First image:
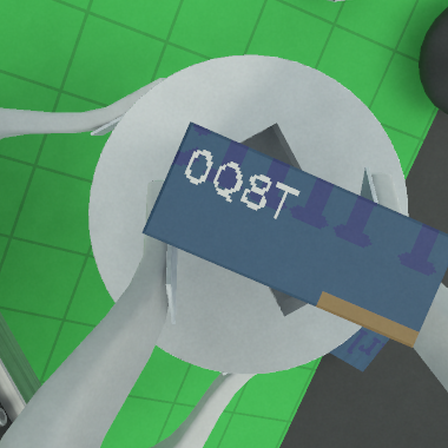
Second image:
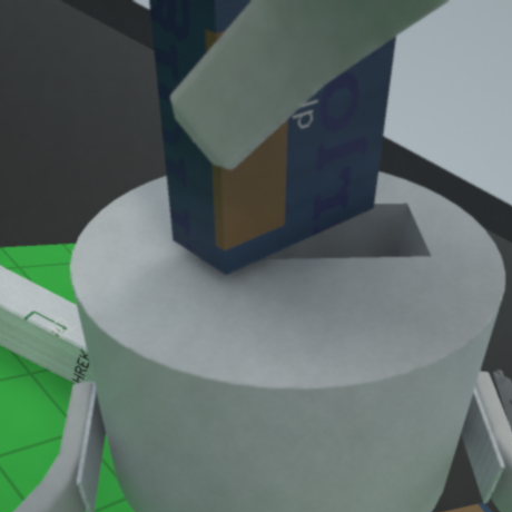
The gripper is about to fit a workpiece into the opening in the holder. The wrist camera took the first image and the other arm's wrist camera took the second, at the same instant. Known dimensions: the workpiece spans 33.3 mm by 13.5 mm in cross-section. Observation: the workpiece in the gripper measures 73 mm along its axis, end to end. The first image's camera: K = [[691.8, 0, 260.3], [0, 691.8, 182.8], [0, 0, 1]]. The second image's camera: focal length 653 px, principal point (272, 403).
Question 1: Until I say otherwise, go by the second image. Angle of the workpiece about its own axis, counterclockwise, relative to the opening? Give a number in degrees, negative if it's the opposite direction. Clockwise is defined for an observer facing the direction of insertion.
+38
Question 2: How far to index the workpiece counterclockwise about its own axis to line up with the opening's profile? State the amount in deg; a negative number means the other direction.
-38
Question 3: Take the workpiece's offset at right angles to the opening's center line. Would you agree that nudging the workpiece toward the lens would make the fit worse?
Yes
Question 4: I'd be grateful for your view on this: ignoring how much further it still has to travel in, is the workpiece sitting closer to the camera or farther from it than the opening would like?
closer
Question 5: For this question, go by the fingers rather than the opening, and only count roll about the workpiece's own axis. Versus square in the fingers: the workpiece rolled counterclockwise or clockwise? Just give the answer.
clockwise
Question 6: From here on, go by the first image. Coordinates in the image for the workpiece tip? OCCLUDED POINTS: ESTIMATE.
(262, 202)
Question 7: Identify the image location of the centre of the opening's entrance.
(280, 220)
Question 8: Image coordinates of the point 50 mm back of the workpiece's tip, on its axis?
(284, 220)
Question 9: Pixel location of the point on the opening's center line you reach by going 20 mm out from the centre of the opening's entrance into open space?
(289, 228)
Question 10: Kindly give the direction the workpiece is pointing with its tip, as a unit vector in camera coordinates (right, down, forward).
[-0.06, -0.03, 1.00]
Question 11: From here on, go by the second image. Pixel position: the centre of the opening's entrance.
(308, 230)
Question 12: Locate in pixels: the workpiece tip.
(277, 225)
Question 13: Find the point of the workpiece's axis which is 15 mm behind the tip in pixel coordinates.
(279, 135)
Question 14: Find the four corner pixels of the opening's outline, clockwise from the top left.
(197, 206), (407, 203), (431, 256), (195, 260)
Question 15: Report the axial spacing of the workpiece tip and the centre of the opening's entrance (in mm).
1.8 mm
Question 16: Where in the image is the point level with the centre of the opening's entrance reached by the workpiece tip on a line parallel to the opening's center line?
(277, 235)
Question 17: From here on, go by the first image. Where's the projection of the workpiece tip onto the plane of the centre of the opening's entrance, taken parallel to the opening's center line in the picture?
(262, 201)
